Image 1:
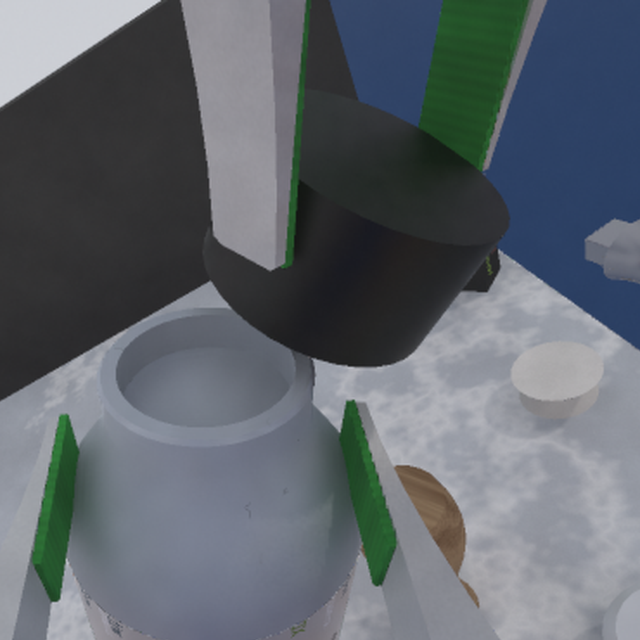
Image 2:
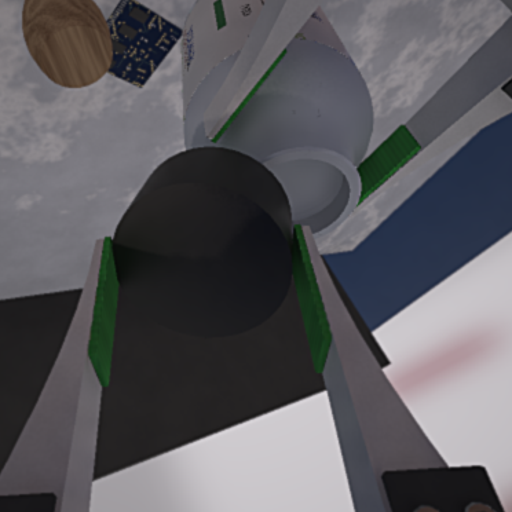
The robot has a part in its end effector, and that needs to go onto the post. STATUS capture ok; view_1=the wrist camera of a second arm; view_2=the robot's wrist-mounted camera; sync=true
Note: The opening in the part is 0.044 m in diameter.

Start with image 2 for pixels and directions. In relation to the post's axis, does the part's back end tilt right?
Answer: no
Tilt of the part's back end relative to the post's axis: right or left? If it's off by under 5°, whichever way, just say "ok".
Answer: left
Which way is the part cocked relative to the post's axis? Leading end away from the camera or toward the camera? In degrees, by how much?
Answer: away, 18.1°
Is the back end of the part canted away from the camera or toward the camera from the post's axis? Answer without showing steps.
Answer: toward
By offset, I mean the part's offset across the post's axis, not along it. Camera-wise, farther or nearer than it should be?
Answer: Nearer
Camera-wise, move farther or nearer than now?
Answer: Farther
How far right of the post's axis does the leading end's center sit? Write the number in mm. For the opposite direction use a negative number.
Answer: -26.8
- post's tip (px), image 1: [205, 365]
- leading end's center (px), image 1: [315, 282]
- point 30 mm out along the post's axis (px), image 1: [197, 216]
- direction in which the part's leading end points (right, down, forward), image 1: [-0.29, 0.63, 0.72]
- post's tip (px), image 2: [296, 202]
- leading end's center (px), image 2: [213, 220]
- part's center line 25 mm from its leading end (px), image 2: [200, 263]
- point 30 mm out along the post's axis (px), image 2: [316, 272]
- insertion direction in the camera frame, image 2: [-0.04, -0.70, 0.71]
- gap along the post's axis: 8.2 mm
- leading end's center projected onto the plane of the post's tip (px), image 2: [212, 202]
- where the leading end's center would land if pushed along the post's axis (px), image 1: [312, 316]
